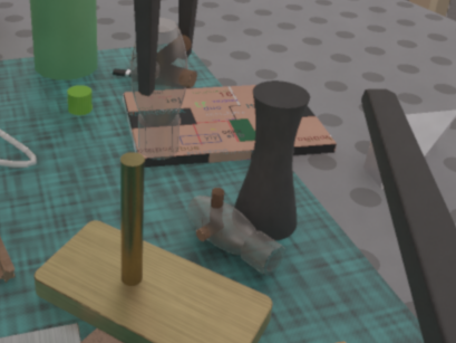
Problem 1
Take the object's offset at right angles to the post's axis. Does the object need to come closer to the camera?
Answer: No.

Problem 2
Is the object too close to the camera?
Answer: Yes.

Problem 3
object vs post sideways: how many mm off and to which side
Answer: 11 mm, right

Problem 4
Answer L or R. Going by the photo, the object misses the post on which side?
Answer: R

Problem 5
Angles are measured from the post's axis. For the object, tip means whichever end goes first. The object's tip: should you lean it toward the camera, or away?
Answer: toward

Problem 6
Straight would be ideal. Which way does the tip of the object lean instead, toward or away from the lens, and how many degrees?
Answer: Away from the lens, 3°

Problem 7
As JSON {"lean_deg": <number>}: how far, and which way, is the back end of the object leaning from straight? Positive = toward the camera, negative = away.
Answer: {"lean_deg": 3}
